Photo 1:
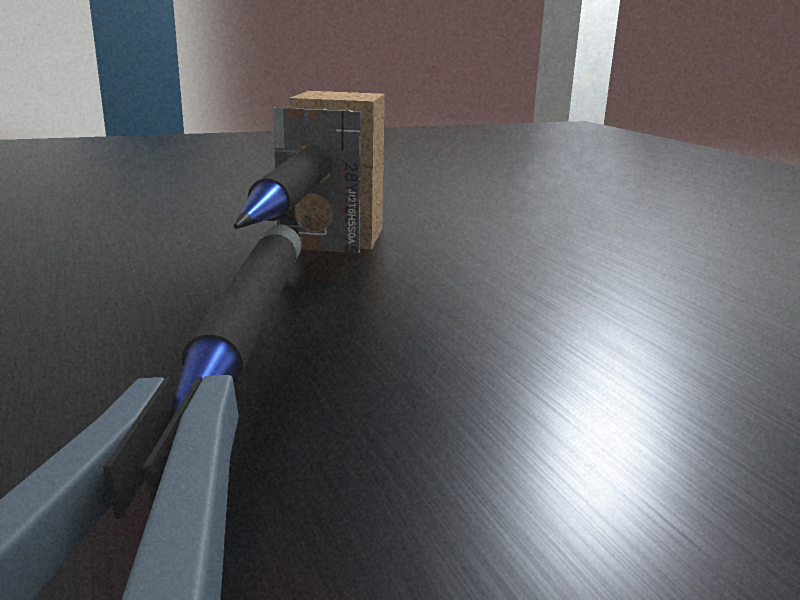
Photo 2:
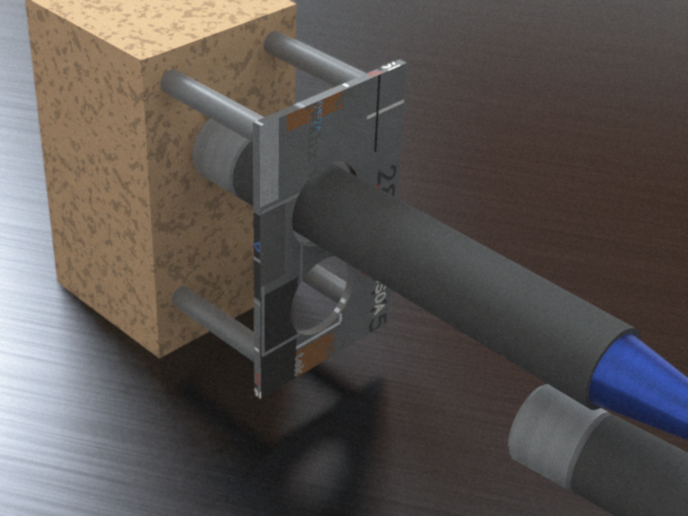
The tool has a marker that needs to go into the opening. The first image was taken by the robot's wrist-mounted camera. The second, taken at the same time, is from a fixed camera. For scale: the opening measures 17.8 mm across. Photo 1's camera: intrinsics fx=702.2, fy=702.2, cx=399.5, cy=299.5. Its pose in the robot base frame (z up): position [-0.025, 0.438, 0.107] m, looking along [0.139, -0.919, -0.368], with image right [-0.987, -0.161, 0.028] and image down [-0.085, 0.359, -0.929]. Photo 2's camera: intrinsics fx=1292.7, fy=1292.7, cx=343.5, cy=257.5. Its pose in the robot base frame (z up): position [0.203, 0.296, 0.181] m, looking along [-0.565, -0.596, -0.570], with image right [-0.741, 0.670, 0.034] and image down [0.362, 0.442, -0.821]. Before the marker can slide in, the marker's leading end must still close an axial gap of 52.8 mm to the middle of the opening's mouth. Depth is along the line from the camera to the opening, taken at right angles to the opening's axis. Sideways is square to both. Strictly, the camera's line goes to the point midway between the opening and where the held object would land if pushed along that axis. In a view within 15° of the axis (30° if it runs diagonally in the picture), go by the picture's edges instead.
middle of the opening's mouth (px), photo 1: (313, 213)
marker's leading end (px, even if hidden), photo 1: (281, 243)
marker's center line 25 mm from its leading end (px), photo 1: (269, 265)
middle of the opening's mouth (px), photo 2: (322, 295)
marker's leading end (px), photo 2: (529, 419)
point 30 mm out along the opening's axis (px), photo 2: (433, 365)
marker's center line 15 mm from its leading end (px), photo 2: (602, 458)
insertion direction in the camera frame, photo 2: [-0.71, -0.42, 0.57]
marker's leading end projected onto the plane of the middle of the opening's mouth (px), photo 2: (322, 289)
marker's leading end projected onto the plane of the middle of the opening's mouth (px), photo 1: (313, 209)
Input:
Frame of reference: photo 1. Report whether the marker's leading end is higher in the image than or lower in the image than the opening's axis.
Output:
higher
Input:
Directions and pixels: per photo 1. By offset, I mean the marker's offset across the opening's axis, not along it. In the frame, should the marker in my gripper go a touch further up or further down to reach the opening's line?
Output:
down
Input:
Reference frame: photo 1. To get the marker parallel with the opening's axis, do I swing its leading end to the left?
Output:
no
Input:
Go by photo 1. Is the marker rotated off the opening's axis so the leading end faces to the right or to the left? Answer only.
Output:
left
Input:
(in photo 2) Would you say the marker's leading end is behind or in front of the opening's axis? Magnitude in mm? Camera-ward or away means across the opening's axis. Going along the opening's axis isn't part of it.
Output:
1.1 mm in front
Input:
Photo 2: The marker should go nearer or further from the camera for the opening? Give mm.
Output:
Further, 1.1 mm.
